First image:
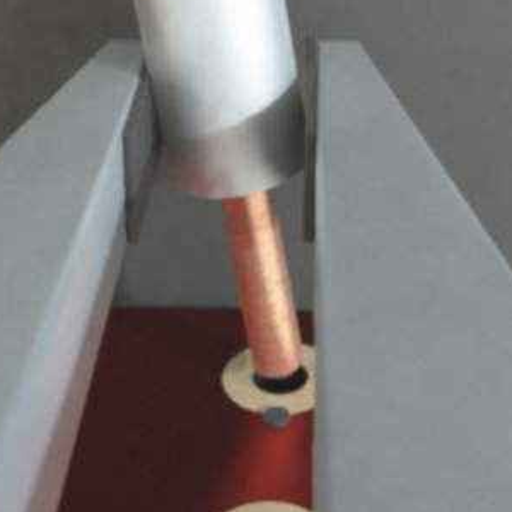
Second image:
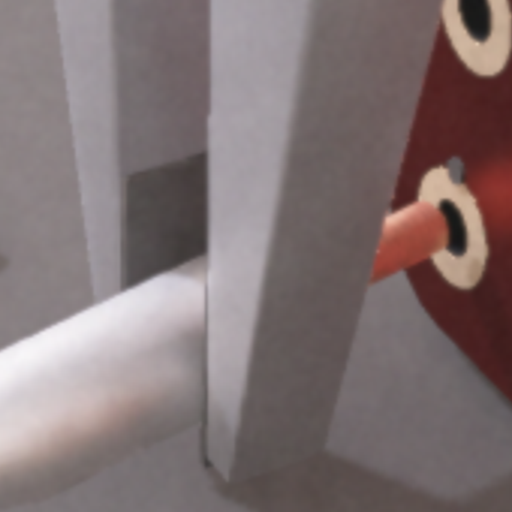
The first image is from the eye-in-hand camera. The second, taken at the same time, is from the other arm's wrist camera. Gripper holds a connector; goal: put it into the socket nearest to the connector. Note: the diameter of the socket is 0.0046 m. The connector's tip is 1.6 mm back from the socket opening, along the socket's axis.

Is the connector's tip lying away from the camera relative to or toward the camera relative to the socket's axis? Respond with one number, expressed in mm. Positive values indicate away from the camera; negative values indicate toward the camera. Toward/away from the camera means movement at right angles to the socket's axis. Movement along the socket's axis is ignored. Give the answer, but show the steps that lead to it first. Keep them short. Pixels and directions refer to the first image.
The first image: leading end at (279, 367), socket at (280, 377)
The second image: leading end at (435, 223), socket at (452, 228)
Let g be the gap along the axis, d the offset away from the first image's camera, and s the offset to the right in the first image
s ≈ -0.1 mm
In the first image it looks 0.7 mm out along the axis: 0.81 g + 0.59 d = 0.7
In the second image it looks -0.7 mm across the axis (down is positive): 0.78 d - 0.62 s = -0.7
Solving: g = 1.6 mm, d = -1.0 mm
=> -1.0
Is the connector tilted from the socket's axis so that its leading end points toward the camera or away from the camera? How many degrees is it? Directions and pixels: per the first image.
1° toward
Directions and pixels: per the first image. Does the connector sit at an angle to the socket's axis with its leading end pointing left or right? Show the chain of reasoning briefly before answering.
Leading end at (279, 367)
20 mm back along its center line: (236, 139)
If it were straight, that would be at (279, 138)
The difference has a component of 43.3 px left
At about 13.42 px/mm, that's 43.3 / 13.42 = 3.2 mm
Its rear end leans asin(3.2 / 20) = 9° that way, so its leading end points right
=> Right
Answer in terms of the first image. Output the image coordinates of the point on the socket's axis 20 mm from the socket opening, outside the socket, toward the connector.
(280, 151)
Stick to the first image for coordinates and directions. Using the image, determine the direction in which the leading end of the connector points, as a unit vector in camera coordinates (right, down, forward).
[0.14, 0.95, 0.28]
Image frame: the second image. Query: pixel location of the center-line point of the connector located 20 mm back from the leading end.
(230, 324)
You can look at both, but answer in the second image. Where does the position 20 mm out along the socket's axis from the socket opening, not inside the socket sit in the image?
(223, 302)
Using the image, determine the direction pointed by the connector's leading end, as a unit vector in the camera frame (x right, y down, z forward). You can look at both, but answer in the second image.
[0.77, -0.47, 0.43]
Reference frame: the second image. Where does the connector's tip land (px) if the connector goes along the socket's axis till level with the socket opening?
(453, 217)
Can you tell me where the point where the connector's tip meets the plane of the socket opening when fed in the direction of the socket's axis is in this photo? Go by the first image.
(279, 384)
